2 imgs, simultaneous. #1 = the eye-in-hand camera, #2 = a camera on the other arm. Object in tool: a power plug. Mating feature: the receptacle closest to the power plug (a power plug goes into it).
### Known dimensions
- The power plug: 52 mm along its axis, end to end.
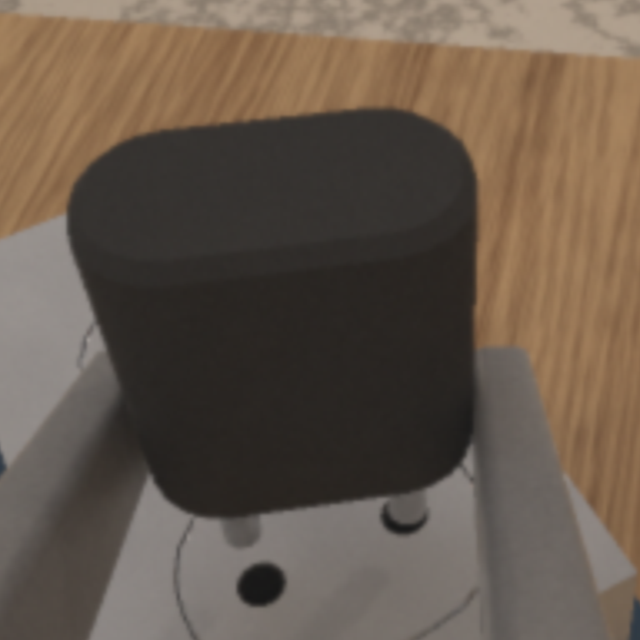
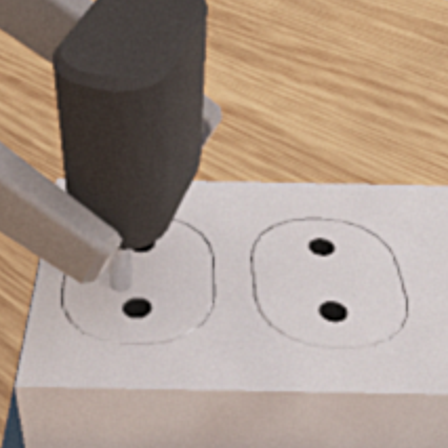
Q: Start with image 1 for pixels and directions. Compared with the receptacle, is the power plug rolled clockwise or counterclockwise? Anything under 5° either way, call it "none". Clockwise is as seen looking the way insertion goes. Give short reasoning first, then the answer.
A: Across its bottom, its midline runs from (225, 537) to (425, 508)
Matched to the receptacle, that would run from (231, 563) to (415, 483)
So it's rolled about 18° clockwise
Final answer: clockwise
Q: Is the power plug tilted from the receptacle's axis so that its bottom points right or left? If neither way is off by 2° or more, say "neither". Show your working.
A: Bottom at (326, 522)
50 mm back along its center line: (274, 195)
If it were straight, that would be at (232, 212)
The difference has a component of 45.6 px right
At about 12.41 px/mm, that's 45.6 / 12.41 = 3.7 mm
Its top leans asin(3.7 / 50) = 4° that way, so its bottom points left
Final answer: left
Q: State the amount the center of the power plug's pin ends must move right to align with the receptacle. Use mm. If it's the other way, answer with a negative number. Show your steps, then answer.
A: Bottom at (326, 522), receptacle at (334, 548)
Gap along the axis ≈ 6.3 mm
Pushed straight in, it lands at (334, 549)
Its miss has a component of 0.1 px left
Scale that way ≈ 8.42 px/mm
Offset = 0.1 / 8.42 = 0.0 mm
Final answer: 0.0
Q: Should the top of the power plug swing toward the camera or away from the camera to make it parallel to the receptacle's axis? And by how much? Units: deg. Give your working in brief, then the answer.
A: Bottom at (326, 522)
50 mm back along its center line: (274, 195)
If it were straight, that would be at (232, 212)
The difference has a component of 5.8 px away from the camera
At about 8.47 px/mm, that's 5.8 / 8.47 = 0.7 mm
Its top leans asin(0.7 / 50) = 1° that way, so its bottom points toward the camera
Final answer: toward, 1°
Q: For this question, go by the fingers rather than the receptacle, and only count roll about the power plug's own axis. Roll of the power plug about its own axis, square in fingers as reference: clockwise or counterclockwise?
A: counterclockwise
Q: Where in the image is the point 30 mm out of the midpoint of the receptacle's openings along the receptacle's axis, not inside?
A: (289, 402)
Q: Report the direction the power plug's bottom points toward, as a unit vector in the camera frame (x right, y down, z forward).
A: [0.01, 0.62, 0.78]
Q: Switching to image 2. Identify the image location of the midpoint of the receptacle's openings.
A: (139, 274)
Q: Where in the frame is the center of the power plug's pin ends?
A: (138, 251)
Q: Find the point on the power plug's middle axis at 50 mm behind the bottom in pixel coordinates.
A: (133, 32)
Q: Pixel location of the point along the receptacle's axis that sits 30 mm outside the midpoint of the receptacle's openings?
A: (137, 154)
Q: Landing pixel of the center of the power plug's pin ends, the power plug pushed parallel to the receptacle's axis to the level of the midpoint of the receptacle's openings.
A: (139, 274)
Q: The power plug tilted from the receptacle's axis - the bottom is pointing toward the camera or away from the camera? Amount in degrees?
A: away, 4°
